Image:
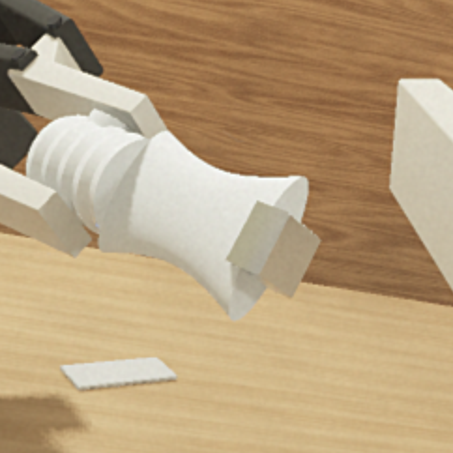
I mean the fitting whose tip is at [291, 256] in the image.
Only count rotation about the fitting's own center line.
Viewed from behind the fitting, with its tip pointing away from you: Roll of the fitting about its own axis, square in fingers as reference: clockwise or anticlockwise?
Clockwise
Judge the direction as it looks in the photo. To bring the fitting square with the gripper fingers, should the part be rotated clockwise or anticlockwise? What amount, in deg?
16.5 degrees clockwise
